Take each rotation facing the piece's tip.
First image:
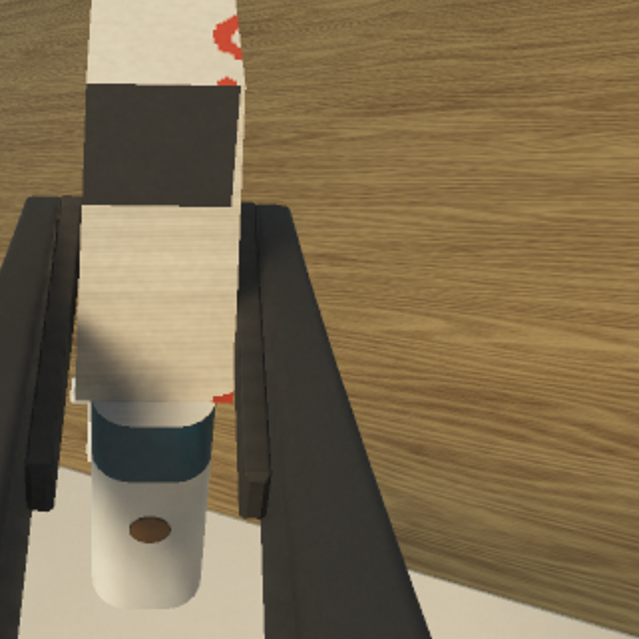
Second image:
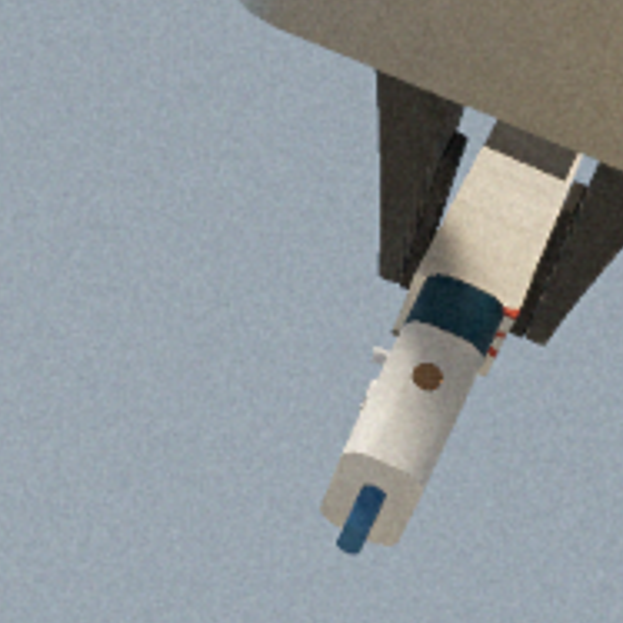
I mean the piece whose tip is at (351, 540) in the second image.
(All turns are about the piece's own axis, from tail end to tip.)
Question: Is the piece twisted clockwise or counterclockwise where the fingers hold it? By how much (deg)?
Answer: Clockwise, 2°
